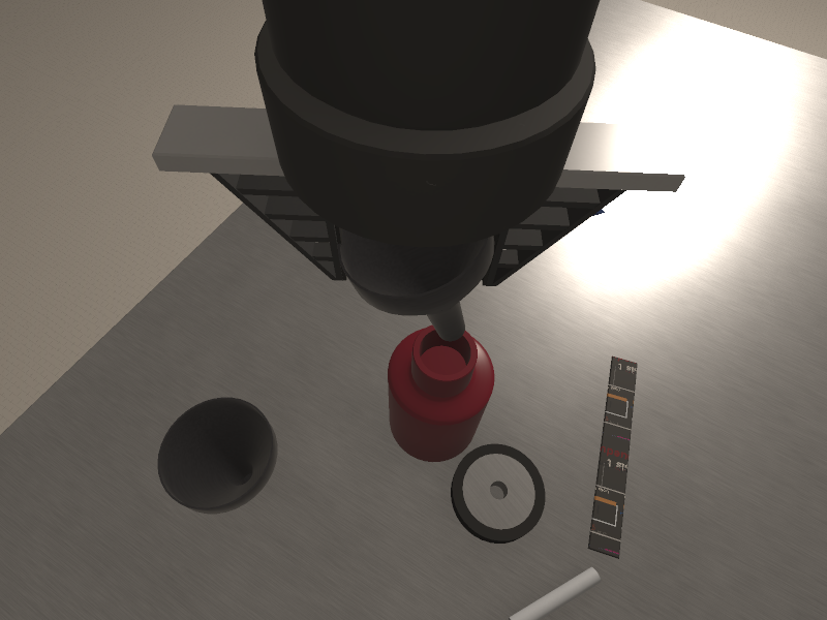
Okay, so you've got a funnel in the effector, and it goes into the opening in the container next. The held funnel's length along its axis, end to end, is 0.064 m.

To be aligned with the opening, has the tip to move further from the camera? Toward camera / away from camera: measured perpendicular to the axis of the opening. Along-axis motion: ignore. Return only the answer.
no

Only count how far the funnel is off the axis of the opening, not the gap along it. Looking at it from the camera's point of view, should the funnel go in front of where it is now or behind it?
front

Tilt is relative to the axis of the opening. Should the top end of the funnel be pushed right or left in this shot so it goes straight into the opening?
Right.

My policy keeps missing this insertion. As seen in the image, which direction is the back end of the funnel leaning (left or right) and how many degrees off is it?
Left, 16 degrees

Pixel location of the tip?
(451, 328)

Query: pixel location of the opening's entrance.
(445, 351)

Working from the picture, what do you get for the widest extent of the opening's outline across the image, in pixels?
52 px

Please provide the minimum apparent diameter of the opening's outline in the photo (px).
46 px

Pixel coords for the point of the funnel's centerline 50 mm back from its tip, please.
(422, 257)

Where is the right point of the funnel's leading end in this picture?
(465, 329)

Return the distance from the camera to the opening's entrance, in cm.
22.5 cm

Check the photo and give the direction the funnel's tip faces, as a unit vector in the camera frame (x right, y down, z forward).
[0.24, 0.51, 0.82]

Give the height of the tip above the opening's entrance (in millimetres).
17 mm

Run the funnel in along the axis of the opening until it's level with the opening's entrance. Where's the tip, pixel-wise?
(448, 346)
